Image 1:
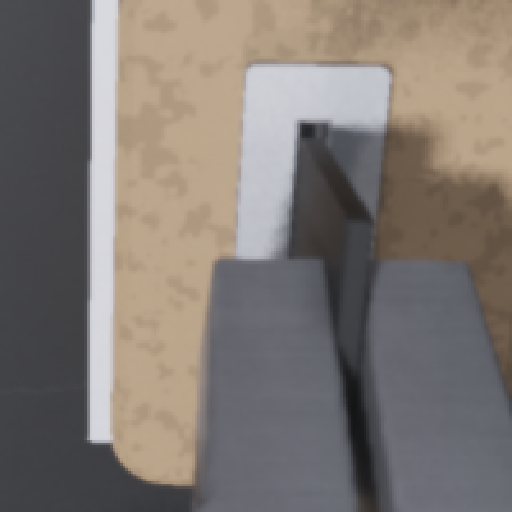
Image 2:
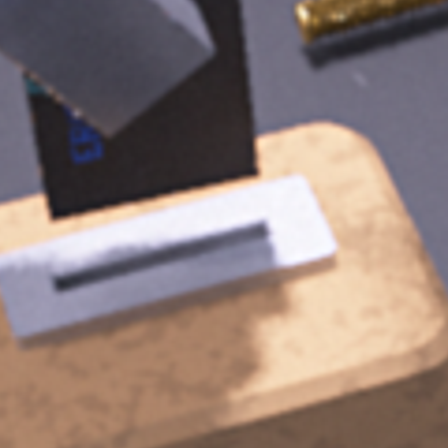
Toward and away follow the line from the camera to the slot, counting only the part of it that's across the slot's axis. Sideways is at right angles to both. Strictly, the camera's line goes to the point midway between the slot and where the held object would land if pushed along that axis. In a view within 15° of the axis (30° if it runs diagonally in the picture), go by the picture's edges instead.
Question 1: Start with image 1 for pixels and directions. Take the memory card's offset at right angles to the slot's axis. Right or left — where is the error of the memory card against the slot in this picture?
Left
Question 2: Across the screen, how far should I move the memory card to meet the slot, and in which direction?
1 mm to the right
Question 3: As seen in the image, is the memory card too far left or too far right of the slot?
Too far left
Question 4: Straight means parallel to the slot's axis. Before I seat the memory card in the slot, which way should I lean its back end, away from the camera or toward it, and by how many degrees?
Away from the camera, by 2 degrees.
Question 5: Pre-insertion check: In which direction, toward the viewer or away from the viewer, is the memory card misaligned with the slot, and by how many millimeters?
Toward the viewer, 1 mm
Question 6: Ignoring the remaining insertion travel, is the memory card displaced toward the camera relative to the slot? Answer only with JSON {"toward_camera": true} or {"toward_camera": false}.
{"toward_camera": true}
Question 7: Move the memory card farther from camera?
Yes
